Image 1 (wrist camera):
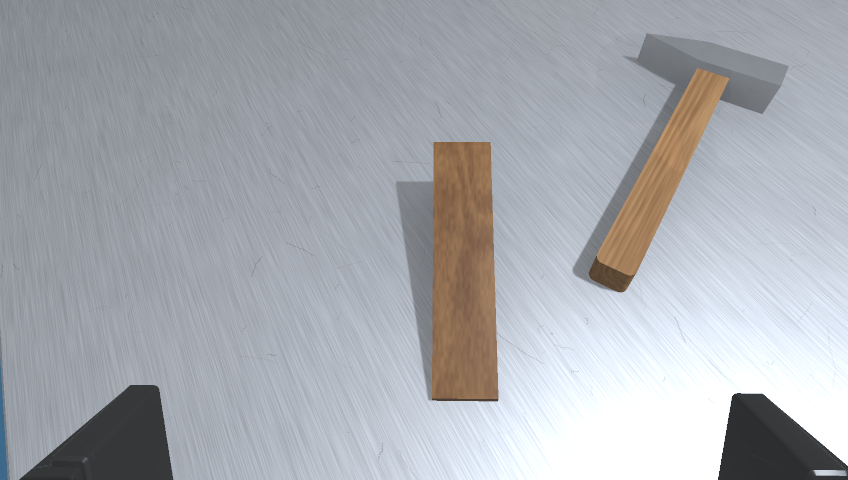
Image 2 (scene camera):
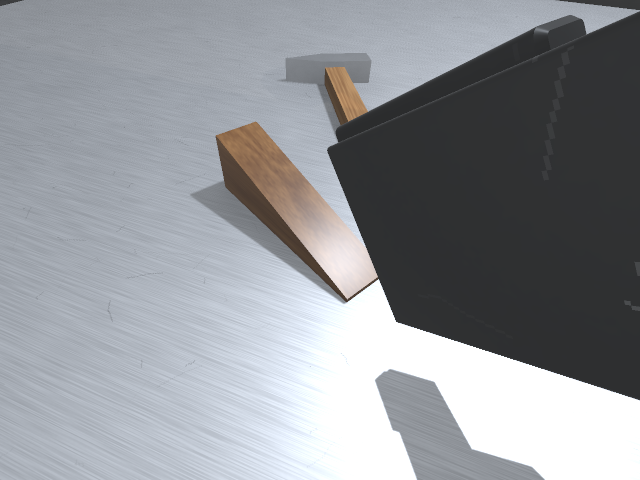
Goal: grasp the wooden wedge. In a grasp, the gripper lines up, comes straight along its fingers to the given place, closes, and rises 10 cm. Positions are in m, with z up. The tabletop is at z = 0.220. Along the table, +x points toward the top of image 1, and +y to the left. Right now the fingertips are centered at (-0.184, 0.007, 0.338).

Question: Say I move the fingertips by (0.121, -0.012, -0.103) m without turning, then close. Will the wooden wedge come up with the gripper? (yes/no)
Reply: yes
